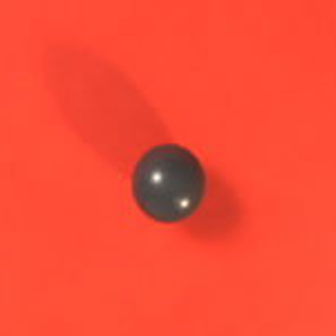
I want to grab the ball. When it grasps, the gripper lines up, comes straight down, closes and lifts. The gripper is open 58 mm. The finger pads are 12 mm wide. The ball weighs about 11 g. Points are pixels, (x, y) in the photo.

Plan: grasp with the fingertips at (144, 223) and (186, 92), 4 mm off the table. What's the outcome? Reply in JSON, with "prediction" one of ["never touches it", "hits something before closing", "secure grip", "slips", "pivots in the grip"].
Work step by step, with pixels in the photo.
Way in: clear.
The fingers overlap it by 29 mm from their tips.
Width at the pads: 32 mm
Once gripped, the pads press on it head-on.
Weight: about 11 g
Center of mass: (168, 184), 4 mm horizontally from the middle of where it's gripped
The pads can hold that.
Answer: {"prediction": "secure grip"}
